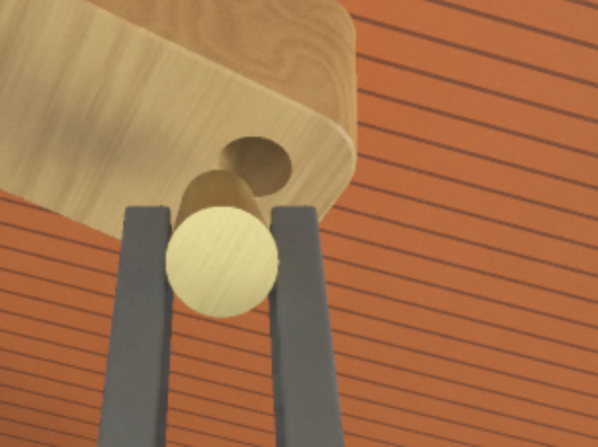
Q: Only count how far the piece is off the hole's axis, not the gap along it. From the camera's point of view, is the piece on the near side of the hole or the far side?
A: The far side.
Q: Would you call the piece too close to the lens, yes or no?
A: No
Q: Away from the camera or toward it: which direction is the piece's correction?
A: Toward the camera.
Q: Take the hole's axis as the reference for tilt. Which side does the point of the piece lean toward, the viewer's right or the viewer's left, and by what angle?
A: The viewer's left, 2°
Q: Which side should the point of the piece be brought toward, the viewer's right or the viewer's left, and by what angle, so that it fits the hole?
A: The viewer's right, 2°
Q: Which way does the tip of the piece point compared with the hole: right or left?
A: Left
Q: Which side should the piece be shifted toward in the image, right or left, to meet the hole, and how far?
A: Right, 5.4 mm
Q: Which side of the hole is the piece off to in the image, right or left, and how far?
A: Left, 5.4 mm
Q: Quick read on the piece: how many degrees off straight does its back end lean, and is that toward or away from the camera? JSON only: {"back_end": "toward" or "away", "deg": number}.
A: {"back_end": "toward", "deg": 33}
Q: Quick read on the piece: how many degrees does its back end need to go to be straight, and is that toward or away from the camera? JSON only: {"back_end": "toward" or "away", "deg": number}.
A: {"back_end": "away", "deg": 33}
